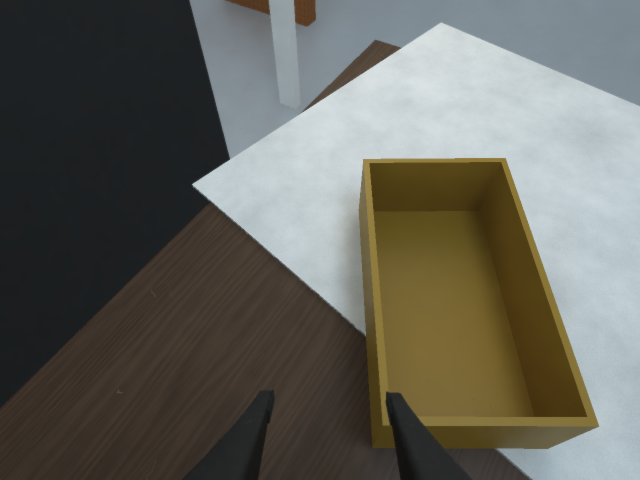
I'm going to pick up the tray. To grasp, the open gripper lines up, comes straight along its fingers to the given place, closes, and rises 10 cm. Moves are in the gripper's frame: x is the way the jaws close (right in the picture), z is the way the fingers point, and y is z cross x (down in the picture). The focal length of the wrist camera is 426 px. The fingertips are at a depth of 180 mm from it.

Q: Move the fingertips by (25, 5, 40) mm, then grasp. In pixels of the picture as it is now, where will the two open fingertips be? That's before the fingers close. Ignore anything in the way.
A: (332, 357) and (424, 358)

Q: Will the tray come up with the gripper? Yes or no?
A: Yes

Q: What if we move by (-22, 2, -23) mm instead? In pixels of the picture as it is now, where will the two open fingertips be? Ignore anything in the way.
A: (207, 435) and (333, 438)
